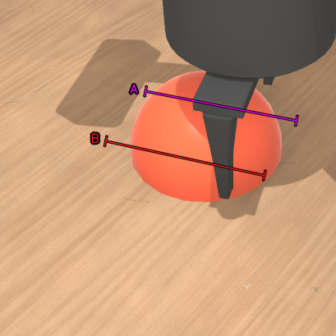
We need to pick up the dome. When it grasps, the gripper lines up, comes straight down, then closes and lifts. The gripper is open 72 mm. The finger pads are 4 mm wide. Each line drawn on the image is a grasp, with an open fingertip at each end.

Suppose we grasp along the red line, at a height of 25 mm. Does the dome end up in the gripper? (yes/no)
no
